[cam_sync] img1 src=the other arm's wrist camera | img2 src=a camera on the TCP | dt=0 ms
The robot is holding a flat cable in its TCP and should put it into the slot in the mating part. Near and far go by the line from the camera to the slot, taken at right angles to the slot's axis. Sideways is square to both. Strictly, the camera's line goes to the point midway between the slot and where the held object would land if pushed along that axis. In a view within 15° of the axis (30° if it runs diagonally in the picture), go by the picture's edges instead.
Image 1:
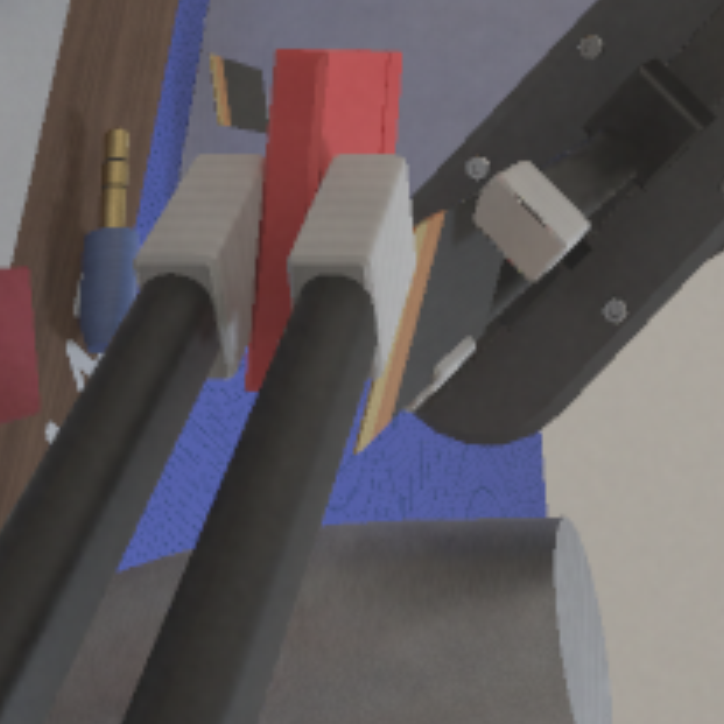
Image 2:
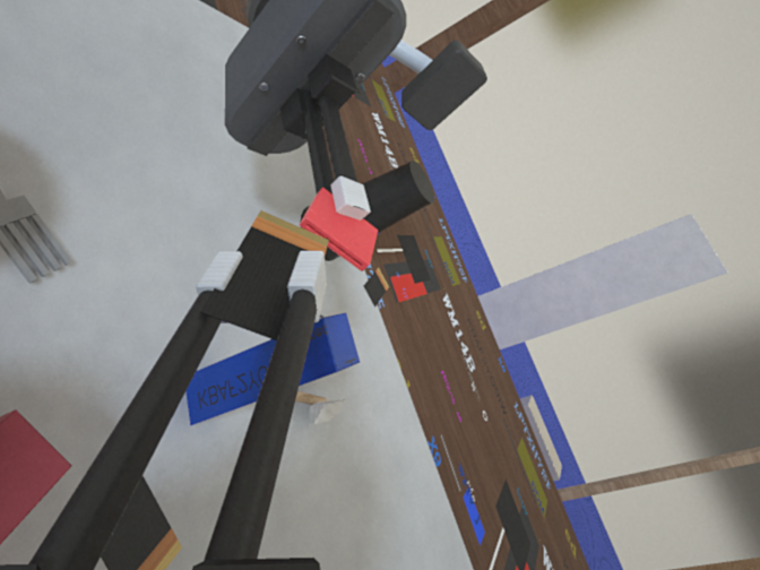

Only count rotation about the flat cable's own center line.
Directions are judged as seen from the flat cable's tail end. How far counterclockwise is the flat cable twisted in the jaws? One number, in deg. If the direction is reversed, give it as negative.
-29

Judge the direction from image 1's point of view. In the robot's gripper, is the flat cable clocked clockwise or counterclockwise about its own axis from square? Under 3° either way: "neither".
counterclockwise

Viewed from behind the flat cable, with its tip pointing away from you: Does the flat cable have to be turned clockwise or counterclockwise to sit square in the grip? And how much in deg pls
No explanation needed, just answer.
counterclockwise, 29°
